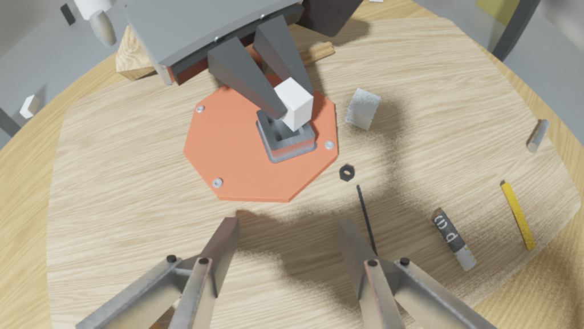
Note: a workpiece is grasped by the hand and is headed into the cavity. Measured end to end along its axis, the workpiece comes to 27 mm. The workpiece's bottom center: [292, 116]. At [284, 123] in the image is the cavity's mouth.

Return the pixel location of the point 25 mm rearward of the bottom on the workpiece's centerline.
[292, 93]
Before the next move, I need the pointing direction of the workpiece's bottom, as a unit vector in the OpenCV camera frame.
[0.00, 0.36, 0.93]
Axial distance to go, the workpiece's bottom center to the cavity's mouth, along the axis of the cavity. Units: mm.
3.7 mm
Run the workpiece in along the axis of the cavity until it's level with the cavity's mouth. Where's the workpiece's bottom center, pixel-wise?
[292, 119]
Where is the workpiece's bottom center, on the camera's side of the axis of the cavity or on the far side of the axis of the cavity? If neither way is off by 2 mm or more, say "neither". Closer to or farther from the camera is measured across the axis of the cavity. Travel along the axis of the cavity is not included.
Far side
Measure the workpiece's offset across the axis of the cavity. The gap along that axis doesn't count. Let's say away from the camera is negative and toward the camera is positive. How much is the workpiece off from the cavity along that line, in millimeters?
-2.8 mm
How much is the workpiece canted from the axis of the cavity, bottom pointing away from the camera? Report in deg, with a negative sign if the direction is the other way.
7
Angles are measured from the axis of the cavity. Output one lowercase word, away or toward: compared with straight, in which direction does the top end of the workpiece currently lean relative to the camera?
toward
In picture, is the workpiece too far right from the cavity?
Yes
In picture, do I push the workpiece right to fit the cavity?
No
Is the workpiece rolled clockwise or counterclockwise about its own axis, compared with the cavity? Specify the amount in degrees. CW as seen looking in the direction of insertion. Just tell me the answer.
Counterclockwise, 20°
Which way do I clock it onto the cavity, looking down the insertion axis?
Clockwise
